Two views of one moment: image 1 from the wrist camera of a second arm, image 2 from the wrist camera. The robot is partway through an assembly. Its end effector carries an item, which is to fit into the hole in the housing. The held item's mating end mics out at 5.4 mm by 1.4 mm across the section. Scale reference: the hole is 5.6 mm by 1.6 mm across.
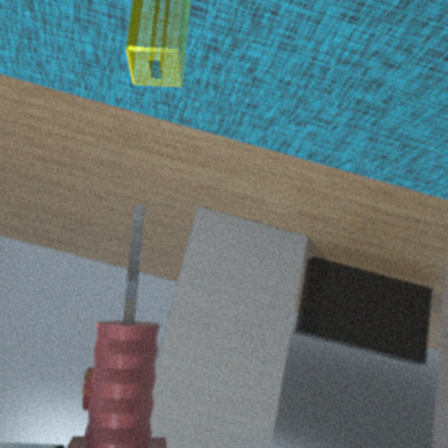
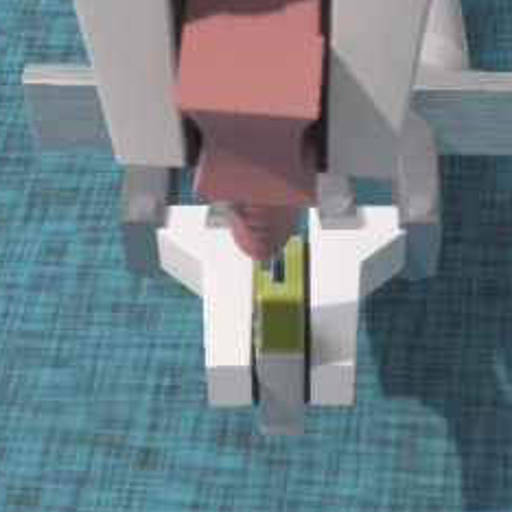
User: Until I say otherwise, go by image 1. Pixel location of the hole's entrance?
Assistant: (155, 69)
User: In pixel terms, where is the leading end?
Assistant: (139, 207)
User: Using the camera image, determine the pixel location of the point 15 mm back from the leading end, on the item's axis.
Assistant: (128, 320)
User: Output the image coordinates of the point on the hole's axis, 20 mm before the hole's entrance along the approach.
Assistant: (140, 206)
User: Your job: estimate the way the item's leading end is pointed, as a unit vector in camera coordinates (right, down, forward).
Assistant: [0.04, -0.94, 0.34]
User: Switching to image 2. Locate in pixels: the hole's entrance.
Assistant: (278, 267)
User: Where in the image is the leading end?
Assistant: (267, 252)
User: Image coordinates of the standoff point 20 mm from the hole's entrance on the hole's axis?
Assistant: (276, 187)
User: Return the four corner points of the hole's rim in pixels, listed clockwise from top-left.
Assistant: (273, 251), (284, 251), (284, 283), (273, 283)
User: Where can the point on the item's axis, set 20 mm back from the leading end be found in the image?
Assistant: (263, 185)
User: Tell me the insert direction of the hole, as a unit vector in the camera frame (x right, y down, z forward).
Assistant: [-0.07, 0.52, 0.85]
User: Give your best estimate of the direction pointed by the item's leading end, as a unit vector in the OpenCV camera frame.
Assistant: [-0.07, 0.36, 0.93]
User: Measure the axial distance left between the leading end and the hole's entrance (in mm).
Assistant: 17.5
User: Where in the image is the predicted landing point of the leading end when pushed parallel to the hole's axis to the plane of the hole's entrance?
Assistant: (270, 319)
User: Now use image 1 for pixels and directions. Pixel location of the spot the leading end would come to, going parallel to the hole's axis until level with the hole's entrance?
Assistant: (151, 95)
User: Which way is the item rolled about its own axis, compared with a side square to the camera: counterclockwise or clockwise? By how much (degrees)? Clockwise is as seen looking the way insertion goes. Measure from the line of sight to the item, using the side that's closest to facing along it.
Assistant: 2 degrees counterclockwise
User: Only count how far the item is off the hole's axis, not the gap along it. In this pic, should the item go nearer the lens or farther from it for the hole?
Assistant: Nearer
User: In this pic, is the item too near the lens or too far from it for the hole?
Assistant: Too far
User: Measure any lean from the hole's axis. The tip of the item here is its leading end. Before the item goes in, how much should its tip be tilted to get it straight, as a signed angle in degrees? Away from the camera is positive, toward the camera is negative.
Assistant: +10°
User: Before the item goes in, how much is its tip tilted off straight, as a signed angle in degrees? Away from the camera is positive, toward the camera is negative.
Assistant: -10°
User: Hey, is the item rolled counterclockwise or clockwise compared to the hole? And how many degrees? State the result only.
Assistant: 4 degrees clockwise
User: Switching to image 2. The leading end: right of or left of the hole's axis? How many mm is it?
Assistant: 1.4 mm left
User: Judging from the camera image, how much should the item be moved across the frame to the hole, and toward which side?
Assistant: 1.4 mm toward the right
